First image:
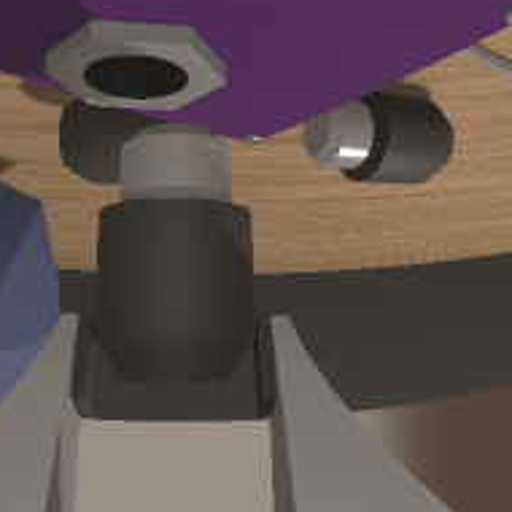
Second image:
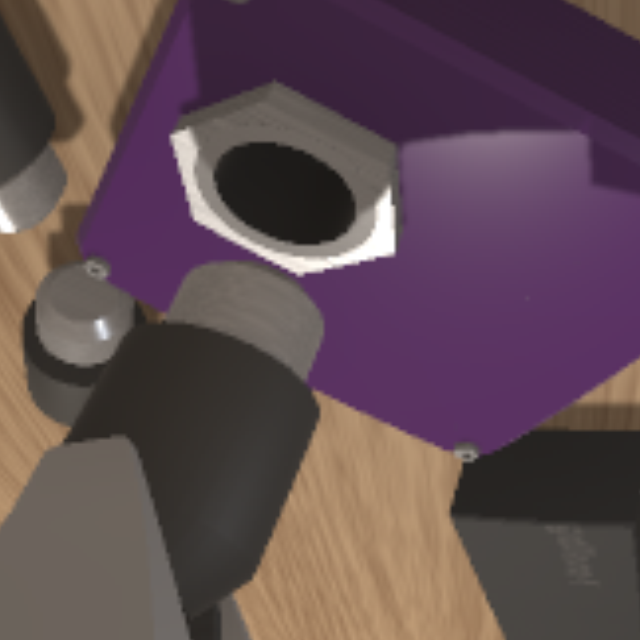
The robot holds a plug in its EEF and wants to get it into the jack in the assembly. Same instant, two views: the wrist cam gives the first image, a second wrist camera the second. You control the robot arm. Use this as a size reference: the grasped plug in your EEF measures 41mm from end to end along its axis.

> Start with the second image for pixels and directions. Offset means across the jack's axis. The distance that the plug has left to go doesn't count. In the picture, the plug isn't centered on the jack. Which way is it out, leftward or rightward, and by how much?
Rightward, 2.3 mm
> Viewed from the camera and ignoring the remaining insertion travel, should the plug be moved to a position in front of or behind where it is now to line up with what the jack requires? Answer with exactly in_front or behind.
in_front
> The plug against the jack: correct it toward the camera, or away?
toward the camera
